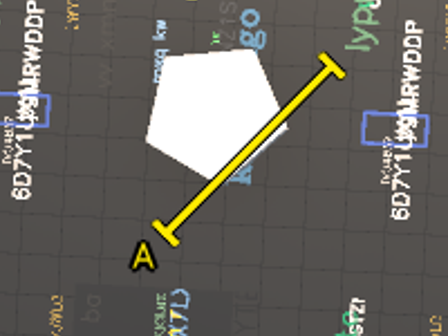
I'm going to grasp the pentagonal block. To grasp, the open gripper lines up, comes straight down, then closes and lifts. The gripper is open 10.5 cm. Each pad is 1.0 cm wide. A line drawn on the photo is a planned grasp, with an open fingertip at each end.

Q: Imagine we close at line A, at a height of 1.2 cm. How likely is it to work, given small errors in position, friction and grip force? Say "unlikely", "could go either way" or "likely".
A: likely
